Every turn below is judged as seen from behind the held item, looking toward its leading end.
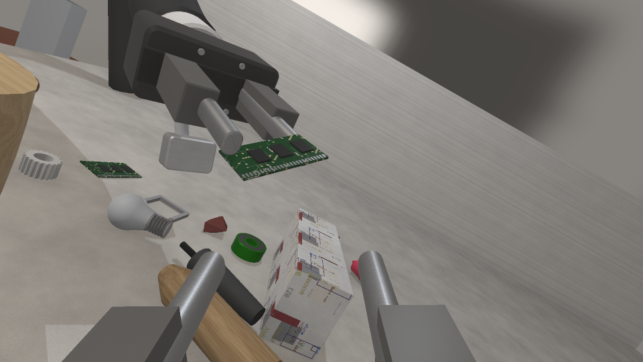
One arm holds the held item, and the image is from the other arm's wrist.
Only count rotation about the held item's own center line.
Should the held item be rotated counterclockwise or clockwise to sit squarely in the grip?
counterclockwise
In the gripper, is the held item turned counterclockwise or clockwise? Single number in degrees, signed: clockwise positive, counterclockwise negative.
21
